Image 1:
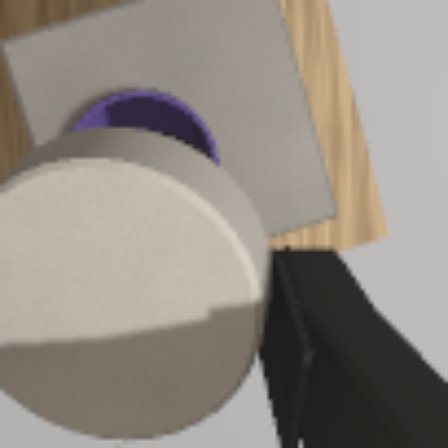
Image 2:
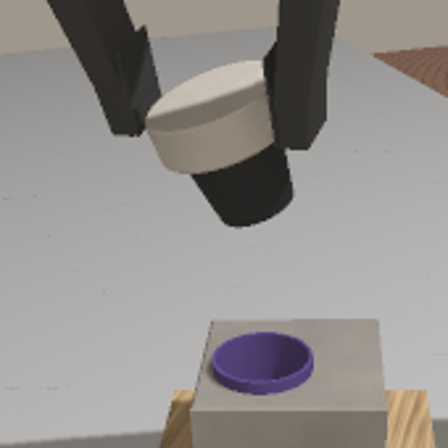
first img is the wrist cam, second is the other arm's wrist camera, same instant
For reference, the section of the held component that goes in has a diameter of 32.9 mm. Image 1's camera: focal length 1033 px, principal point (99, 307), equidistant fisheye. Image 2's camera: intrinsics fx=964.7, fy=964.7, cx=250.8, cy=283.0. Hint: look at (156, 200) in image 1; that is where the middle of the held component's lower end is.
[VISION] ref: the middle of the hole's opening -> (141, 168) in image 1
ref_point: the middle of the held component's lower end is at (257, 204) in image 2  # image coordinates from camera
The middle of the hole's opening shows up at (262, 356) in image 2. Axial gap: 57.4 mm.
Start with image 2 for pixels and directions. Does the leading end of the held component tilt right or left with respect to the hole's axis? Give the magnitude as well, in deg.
18° right
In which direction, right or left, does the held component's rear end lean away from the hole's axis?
left
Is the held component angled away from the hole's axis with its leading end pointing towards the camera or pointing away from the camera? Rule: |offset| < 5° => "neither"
away
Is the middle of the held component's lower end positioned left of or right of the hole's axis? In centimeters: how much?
0.1 cm right
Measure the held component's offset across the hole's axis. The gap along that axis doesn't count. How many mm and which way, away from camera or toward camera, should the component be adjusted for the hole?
2 mm toward the camera.
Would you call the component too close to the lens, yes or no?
No
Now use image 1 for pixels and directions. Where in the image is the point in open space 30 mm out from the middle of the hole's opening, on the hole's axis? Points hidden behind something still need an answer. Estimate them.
(148, 189)
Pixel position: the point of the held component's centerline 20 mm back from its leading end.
(133, 247)
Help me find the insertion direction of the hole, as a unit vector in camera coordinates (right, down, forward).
[-0.01, -0.27, 0.96]
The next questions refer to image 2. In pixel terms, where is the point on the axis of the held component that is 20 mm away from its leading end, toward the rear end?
(235, 153)
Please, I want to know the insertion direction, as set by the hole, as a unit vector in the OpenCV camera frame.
[0.05, 0.90, 0.43]
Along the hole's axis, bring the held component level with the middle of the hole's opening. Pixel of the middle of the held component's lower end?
(264, 353)
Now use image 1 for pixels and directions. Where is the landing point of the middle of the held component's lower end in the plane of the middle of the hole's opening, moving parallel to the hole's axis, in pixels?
(140, 158)
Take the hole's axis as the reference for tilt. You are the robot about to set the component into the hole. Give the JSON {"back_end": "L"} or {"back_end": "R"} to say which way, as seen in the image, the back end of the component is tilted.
{"back_end": "L"}
